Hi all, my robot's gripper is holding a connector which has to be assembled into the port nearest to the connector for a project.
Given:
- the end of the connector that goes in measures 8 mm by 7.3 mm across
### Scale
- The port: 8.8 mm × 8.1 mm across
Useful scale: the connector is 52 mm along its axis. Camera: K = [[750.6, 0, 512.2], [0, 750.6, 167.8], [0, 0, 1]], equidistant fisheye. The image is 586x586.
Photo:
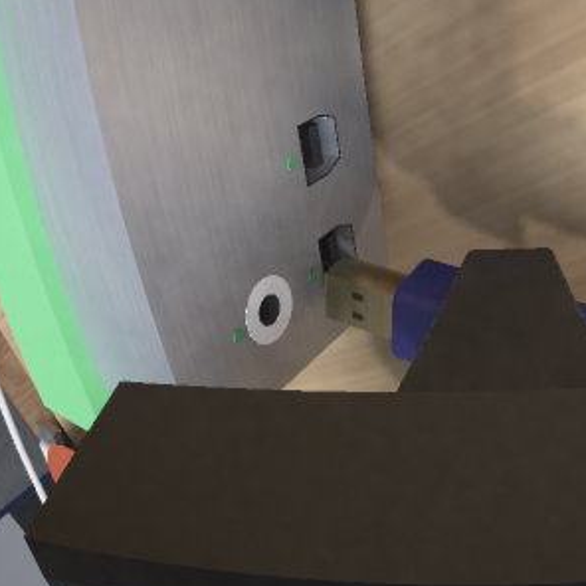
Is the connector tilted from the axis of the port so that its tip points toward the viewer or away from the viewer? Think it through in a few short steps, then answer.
Tip at (336, 282)
10 mm back along its center line: (395, 302)
If it were straight, that would be at (392, 294)
The difference has a component of 6.2 px away from the viewer
At about 3.51 px/mm, that's 6.2 / 3.51 = 1.8 mm
Its tail end leans asin(1.8 / 10) = 10° that way, so its tip points toward the viewer
=> toward

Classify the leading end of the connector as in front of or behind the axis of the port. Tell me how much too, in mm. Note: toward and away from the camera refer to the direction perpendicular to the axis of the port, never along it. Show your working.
Tip at (336, 282), port at (339, 254)
Gap along the axis ≈ 2.6 mm
Pushed straight in, it lands at (323, 279)
Its miss has a component of 10.7 px toward the viewer
Scale that way ≈ 3.77 px/mm
Offset = 10.7 / 3.77 = 2.8 mm
=> 2.8 mm in front

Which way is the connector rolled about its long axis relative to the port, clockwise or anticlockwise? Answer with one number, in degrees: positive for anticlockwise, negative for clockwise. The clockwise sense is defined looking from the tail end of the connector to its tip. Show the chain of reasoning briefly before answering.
Across its tip, its midline runs from (336, 260) to (336, 303)
Matched to the port, that would run from (336, 260) to (336, 303)
So it's rolled about 0°
=> 0
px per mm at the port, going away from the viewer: 3.7
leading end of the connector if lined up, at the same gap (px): (352, 257)
